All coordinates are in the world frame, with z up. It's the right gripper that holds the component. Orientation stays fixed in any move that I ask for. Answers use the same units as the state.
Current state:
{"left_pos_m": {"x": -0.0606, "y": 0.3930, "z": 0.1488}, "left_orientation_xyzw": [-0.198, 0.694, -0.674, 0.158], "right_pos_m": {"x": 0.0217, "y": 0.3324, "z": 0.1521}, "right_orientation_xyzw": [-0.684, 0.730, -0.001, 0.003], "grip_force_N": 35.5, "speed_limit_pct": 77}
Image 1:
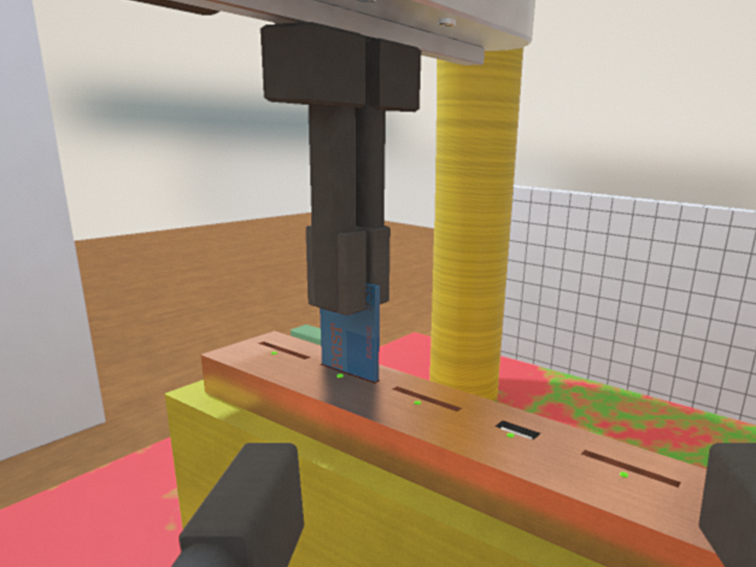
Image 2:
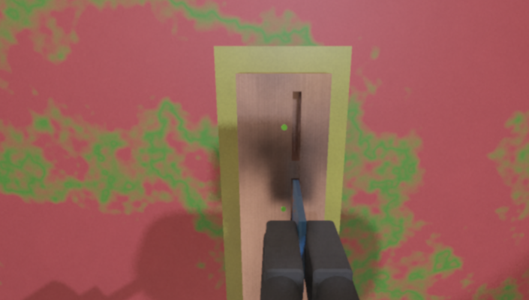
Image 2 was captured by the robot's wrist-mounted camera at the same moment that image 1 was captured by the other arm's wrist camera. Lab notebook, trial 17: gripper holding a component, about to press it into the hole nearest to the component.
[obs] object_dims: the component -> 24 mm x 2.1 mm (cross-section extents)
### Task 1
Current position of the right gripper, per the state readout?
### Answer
{"x": 0.0217, "y": 0.3324, "z": 0.1521}

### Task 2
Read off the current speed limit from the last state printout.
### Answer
77%
